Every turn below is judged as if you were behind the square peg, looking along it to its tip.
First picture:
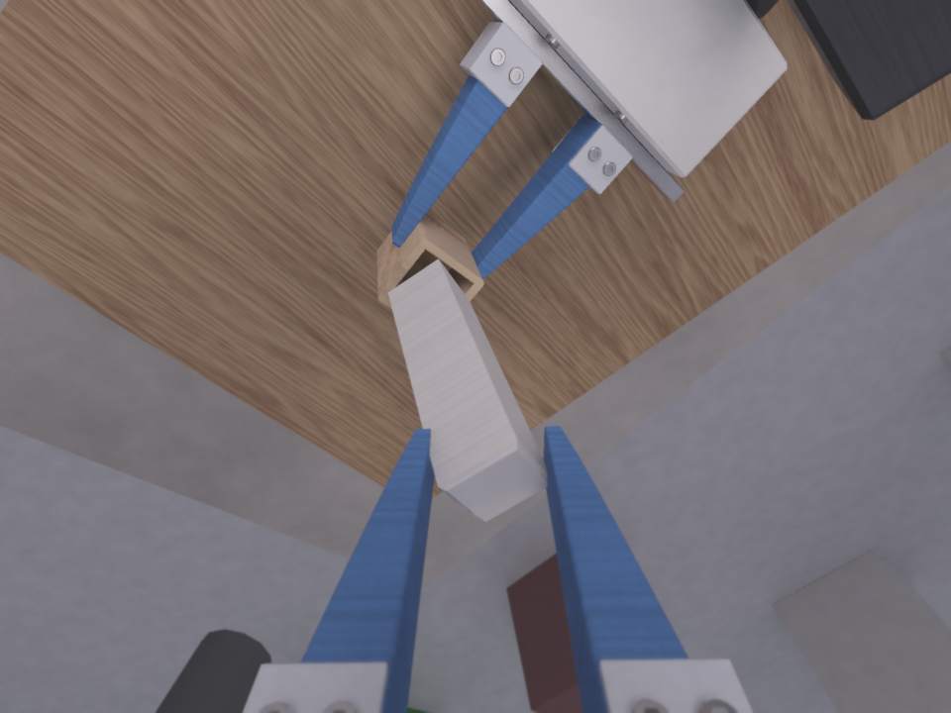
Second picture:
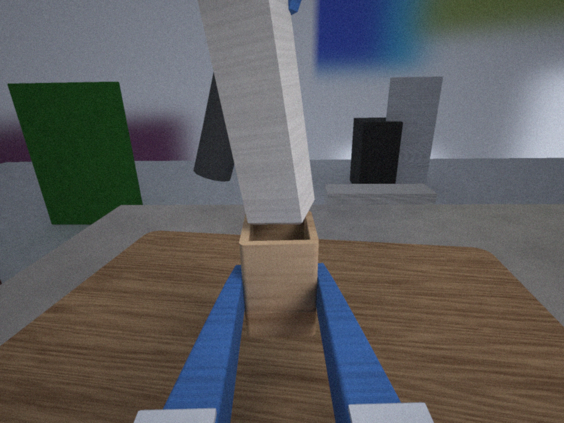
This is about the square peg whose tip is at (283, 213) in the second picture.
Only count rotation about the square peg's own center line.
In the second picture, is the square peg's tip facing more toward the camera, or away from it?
away
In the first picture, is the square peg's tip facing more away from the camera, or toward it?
away
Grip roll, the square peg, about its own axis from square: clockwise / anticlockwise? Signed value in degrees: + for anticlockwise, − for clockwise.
+28
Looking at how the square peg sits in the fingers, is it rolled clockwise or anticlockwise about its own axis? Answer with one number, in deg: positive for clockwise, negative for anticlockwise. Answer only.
-28
